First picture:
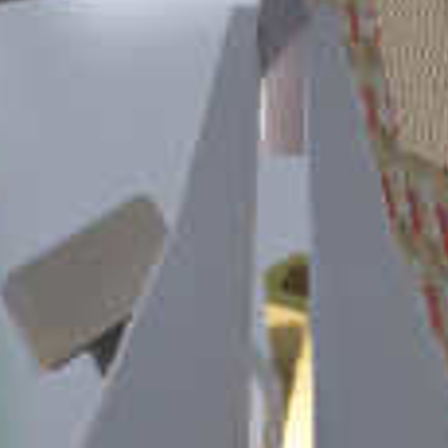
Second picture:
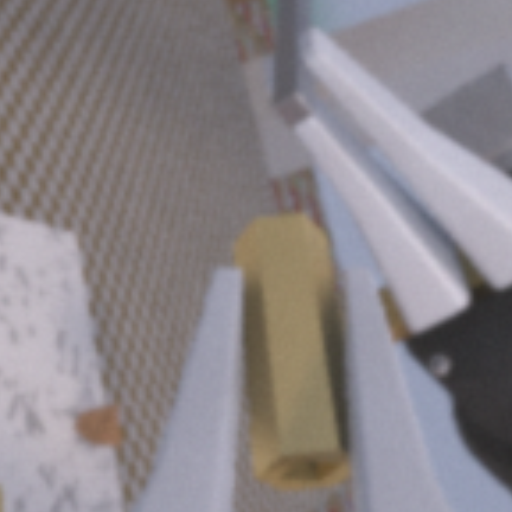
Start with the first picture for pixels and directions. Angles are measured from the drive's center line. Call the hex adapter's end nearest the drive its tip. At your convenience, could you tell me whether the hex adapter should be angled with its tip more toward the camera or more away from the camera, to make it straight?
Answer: Toward

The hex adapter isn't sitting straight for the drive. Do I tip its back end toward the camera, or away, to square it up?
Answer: Away

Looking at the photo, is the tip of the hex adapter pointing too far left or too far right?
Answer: It's pointing too far left.

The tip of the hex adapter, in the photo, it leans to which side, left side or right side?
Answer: left

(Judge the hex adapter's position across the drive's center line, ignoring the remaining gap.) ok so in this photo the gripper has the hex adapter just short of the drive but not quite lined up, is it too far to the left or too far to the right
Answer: too far to the right
